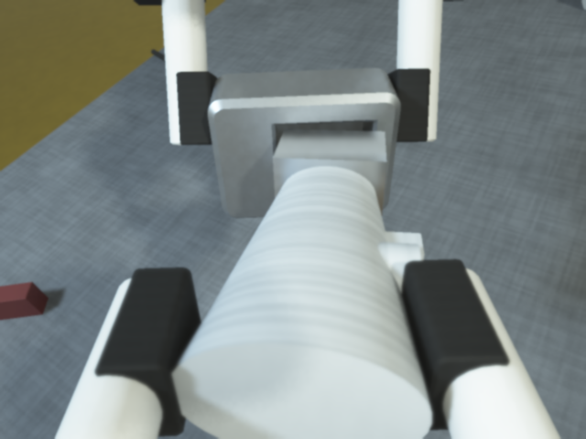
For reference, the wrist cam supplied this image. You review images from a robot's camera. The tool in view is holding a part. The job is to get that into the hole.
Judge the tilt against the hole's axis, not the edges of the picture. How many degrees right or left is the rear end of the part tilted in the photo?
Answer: 8° left.
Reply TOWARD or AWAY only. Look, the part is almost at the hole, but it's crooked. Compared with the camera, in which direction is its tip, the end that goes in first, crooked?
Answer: AWAY
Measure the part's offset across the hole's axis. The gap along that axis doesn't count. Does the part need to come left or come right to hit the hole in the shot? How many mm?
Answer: Left, 2.5 mm
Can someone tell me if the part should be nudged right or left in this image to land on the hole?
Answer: It should be nudged left.
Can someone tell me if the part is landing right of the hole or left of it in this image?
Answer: It's landing right of it.
